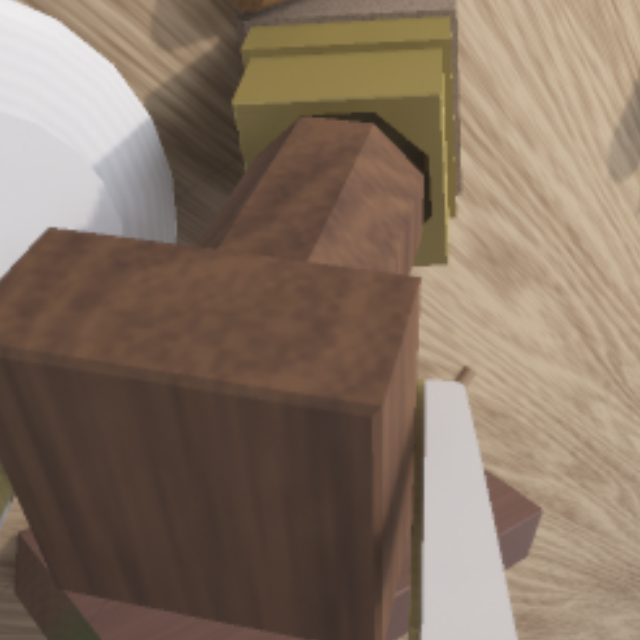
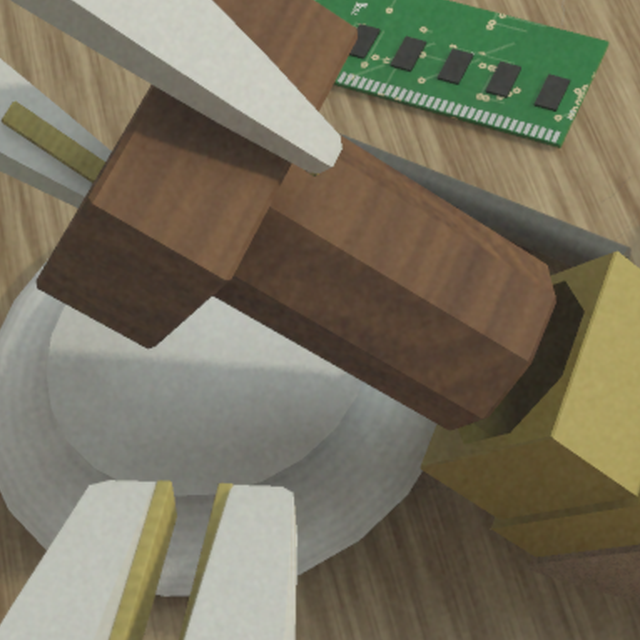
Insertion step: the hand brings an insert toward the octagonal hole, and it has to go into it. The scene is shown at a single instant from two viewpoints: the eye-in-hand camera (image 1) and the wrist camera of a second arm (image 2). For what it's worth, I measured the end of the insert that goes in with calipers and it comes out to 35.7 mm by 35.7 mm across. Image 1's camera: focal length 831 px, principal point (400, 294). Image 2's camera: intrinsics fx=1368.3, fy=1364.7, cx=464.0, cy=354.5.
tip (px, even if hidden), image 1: (341, 193)
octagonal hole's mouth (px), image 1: (347, 190)
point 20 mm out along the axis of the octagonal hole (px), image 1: (338, 243)
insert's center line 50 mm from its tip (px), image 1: (266, 350)
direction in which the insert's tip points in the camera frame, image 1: [0.20, -0.62, 0.76]
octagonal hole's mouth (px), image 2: (514, 361)
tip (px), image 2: (503, 350)
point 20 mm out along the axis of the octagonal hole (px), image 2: (440, 308)
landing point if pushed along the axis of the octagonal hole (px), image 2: (513, 358)
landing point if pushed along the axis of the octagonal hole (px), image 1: (342, 186)

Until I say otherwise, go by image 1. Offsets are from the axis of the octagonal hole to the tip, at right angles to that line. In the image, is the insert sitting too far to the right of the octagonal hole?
No

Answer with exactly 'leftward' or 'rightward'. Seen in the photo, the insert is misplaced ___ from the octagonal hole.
leftward

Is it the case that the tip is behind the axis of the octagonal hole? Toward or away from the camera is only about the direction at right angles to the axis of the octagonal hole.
no

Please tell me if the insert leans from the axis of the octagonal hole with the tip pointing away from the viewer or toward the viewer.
toward

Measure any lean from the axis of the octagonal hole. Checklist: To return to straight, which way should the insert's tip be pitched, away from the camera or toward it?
The tip should be pitched 2° away from the camera.

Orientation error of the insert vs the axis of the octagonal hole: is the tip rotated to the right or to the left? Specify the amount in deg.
right, 9°

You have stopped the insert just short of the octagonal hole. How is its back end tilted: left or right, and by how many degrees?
Left, 9°
